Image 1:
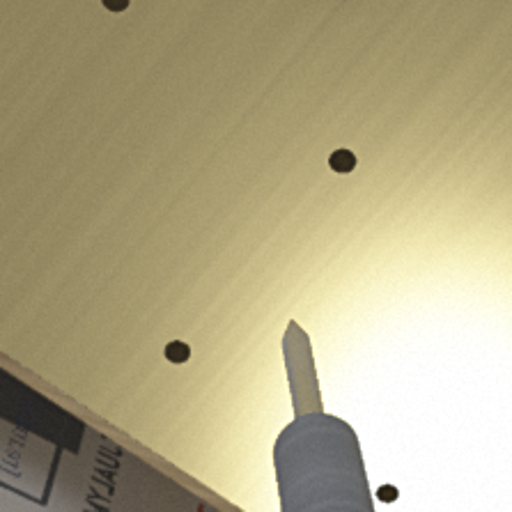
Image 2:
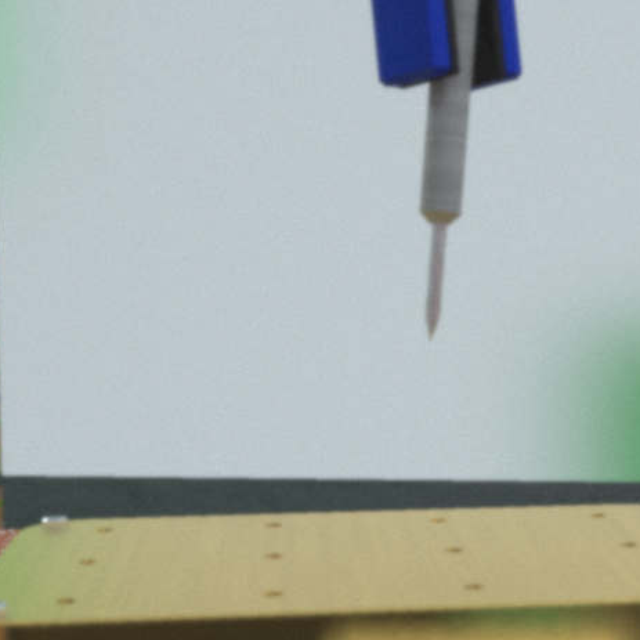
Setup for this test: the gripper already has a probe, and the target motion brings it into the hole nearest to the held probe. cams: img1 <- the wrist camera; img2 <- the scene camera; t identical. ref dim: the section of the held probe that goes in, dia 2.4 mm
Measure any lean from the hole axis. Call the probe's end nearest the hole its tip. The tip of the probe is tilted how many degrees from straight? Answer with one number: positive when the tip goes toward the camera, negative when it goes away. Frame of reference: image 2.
+7°
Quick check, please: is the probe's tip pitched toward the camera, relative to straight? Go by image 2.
Yes
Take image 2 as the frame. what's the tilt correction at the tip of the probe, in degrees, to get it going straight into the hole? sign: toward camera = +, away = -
-7°
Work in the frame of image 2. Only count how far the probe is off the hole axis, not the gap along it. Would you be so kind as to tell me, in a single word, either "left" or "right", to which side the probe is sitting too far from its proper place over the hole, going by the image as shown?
left
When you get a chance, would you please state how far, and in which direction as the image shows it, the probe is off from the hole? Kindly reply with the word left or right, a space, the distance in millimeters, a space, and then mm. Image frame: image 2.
left 3.4 mm
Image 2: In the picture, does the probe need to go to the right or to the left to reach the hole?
It needs to go to the right.
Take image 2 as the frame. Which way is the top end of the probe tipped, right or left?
It's tipped right.
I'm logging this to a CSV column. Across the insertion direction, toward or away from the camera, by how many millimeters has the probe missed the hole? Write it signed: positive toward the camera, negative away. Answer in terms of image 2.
1.5
